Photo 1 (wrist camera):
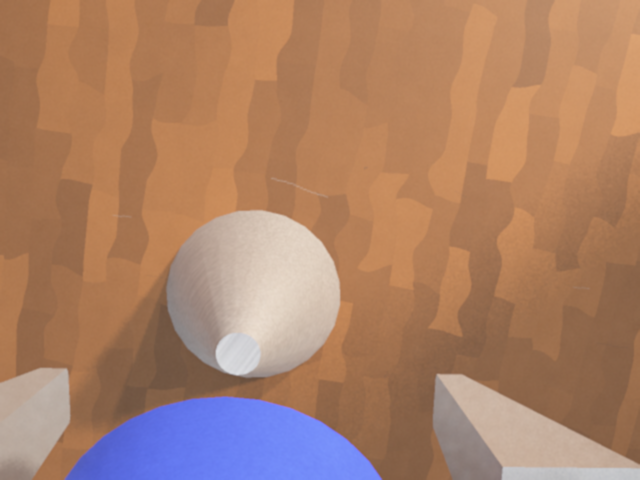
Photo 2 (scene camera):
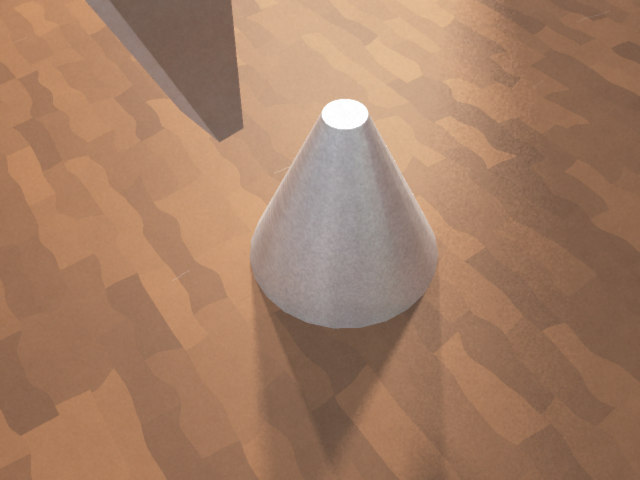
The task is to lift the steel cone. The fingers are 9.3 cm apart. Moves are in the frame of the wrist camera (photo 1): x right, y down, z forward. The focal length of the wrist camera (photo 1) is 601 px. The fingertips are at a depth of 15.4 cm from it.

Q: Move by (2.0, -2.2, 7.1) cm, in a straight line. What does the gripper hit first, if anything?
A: The steel cone

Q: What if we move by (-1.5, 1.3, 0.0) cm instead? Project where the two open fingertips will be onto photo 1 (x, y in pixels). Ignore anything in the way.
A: (8, 447) and (374, 450)

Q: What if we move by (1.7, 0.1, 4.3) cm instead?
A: (175, 362) and (459, 367)

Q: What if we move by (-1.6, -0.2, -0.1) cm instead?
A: (2, 386) and (371, 391)

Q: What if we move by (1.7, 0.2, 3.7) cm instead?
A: (171, 370) and (464, 375)

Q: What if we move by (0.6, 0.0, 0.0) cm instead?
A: (91, 394) and (455, 399)

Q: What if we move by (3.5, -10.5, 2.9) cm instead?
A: (227, 19) and (531, 30)
